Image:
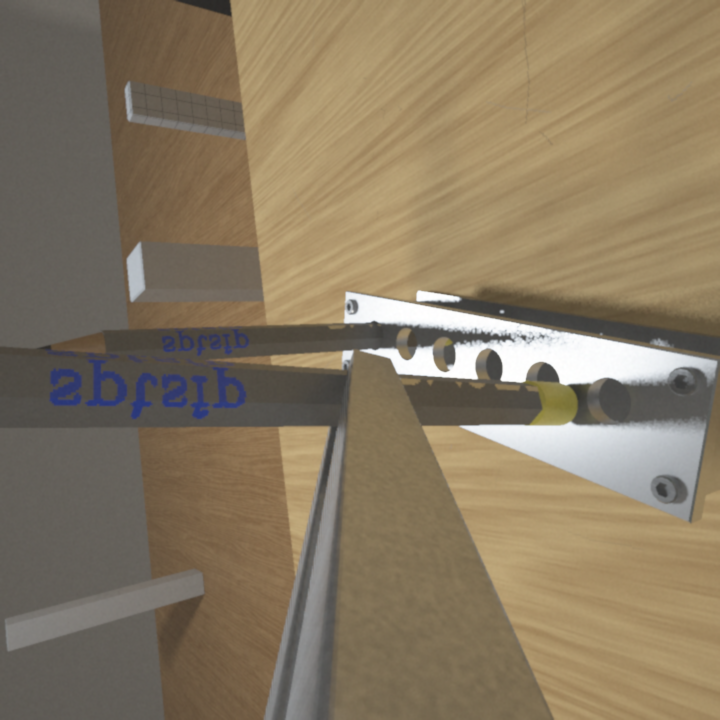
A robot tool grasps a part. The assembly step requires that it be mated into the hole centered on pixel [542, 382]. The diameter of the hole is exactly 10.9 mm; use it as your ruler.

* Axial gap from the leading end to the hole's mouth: 2 mm
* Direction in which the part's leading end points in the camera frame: [0.80, 0.07, 0.60]
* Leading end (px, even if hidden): (560, 404)
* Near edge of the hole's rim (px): (560, 379)
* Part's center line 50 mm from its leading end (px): (404, 399)
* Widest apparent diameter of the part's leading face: 34 px
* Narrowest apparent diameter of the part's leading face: 30 px
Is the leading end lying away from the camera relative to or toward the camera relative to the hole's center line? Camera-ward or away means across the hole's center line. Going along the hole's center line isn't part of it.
Toward
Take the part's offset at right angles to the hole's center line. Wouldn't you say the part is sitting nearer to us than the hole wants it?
Yes
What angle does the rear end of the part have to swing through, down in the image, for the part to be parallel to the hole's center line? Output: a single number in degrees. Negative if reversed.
7
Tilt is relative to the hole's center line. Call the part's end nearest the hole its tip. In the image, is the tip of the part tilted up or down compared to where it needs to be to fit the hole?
down
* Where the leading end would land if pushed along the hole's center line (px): (566, 403)
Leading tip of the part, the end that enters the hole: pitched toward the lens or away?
Away
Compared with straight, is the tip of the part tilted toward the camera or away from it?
The tip is tilted 4° away from the camera.
